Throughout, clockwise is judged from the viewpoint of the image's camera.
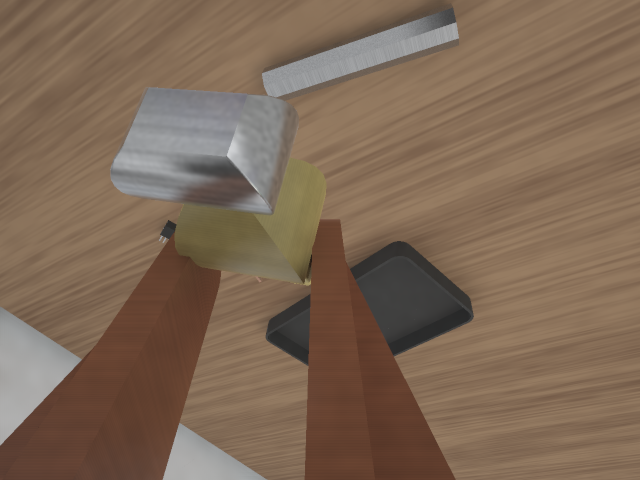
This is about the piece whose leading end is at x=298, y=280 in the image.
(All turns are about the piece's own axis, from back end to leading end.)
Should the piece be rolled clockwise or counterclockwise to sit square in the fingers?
counterclockwise
